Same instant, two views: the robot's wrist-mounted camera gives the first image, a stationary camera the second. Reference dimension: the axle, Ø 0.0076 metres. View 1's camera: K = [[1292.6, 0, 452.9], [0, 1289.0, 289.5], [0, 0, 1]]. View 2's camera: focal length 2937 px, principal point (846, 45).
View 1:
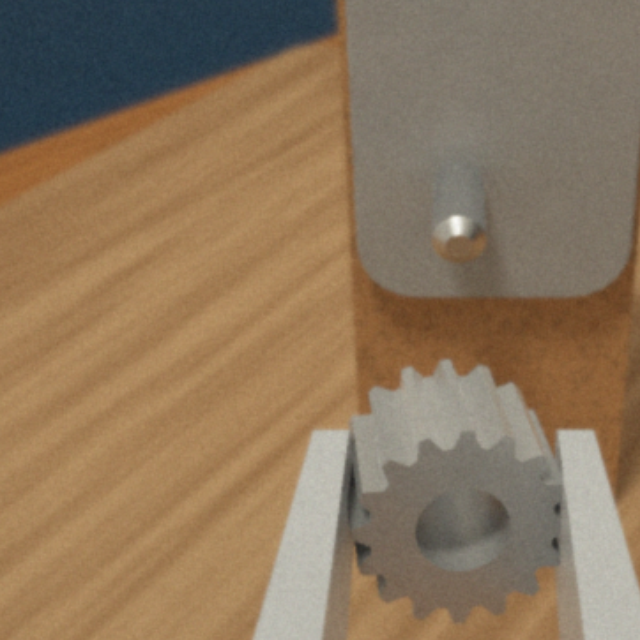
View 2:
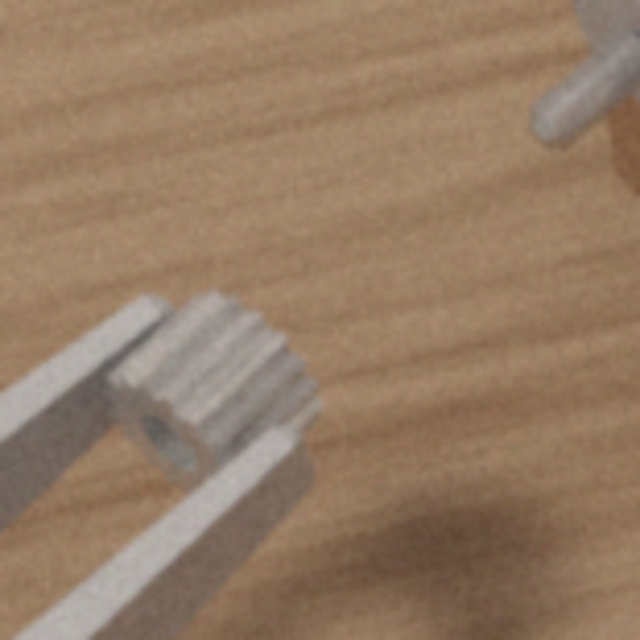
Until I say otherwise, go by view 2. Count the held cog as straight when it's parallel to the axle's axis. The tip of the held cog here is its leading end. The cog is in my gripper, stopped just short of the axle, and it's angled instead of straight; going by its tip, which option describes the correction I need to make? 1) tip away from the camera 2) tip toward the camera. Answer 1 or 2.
2
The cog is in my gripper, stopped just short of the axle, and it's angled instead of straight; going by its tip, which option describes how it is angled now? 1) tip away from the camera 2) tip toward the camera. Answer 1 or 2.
1
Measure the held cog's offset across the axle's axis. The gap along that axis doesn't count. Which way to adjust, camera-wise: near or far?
Far.
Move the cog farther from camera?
Yes
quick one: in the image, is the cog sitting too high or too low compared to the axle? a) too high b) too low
a
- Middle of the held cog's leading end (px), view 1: (442, 450)
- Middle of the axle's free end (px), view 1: (458, 246)
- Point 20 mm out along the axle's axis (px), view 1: (459, 329)
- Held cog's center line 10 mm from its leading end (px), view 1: (454, 498)
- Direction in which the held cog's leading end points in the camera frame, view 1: [-0.14, -0.37, 0.92]
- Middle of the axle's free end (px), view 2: (537, 138)
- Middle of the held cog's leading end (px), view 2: (258, 356)
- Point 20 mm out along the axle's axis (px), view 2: (423, 238)
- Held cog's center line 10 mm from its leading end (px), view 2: (202, 409)
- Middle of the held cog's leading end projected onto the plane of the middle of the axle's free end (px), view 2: (526, 122)
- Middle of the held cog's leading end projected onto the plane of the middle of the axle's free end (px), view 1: (444, 235)
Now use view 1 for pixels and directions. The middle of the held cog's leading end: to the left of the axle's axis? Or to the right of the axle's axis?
Left
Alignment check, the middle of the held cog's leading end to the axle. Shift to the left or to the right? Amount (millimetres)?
2.0 mm right
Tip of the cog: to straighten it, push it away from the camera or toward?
Toward
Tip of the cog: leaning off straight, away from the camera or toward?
Away
